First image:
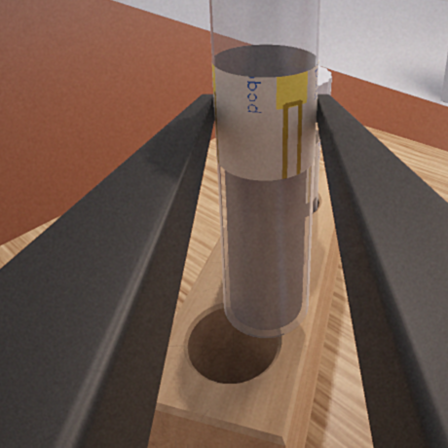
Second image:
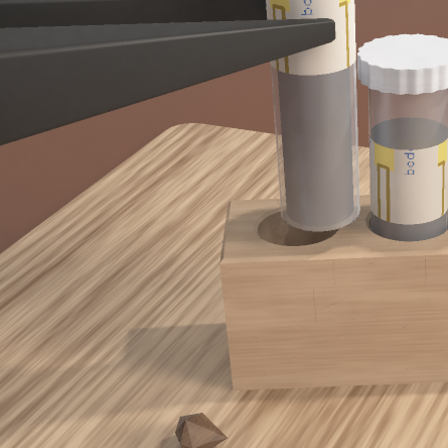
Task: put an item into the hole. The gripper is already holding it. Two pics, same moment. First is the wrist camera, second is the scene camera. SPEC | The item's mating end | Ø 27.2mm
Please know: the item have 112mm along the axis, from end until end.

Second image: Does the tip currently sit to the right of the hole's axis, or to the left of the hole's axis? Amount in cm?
0.8 cm right
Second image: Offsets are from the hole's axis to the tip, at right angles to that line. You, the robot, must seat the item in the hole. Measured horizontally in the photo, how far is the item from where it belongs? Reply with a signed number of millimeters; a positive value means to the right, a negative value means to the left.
+8 mm
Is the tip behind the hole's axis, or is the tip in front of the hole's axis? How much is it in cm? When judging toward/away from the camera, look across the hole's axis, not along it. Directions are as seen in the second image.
0.9 cm in front
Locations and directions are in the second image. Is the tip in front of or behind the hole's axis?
In front
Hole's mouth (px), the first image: [233, 339]
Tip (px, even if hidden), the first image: [266, 304]
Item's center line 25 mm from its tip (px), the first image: [266, 242]
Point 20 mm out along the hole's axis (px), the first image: [231, 290]
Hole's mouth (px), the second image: [297, 224]
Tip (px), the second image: [320, 214]
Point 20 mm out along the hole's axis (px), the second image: [294, 173]
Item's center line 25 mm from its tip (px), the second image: [317, 147]
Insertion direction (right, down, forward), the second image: [0.04, 0.84, 0.54]
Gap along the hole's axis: 0.8 cm
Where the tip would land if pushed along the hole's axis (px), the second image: [321, 235]
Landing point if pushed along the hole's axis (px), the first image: [266, 323]
